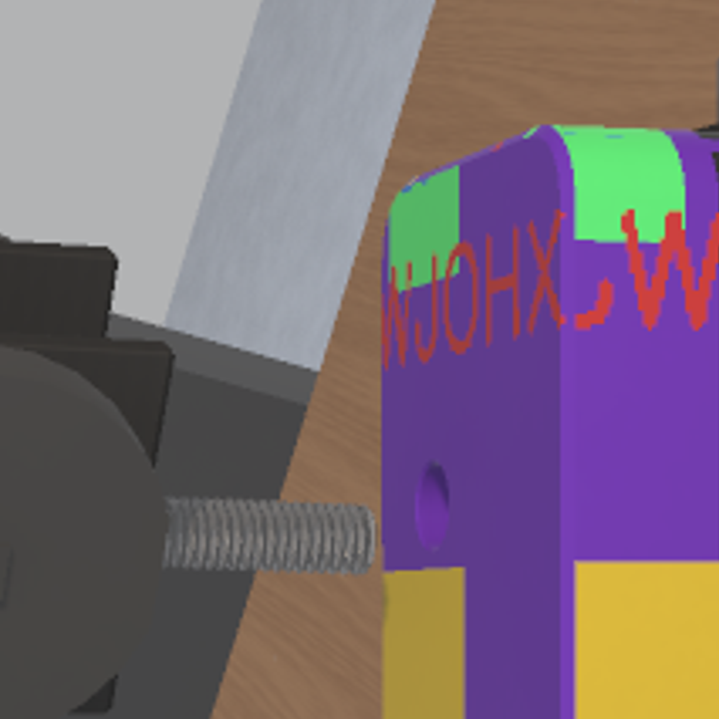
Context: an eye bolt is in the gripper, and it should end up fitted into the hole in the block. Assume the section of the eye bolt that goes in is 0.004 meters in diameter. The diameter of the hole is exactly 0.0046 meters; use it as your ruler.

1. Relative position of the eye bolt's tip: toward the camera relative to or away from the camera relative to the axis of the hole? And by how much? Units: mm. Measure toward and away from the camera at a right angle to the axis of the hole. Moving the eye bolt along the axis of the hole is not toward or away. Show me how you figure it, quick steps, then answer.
Tip at [364, 539], hole at [432, 506]
Gap along the axis ≈ 3.0 mm
Pushed straight in, it lands at [416, 540]
Its miss has a component of 14.6 px away from the camera
Scale that way ≈ 6.79 px/mm
Offset = 14.6 / 6.79 = 2.2 mm
Answer: 2.2 mm away
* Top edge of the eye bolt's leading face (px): [366, 503]
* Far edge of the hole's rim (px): [416, 506]
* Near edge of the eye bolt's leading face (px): [377, 540]
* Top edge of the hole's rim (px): [432, 463]
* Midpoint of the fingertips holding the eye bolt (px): [113, 478]
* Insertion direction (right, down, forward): [0.98, 0.00, 0.21]
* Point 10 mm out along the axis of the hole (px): [255, 504]
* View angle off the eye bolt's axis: 70°
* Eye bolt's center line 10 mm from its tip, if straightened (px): [189, 538]
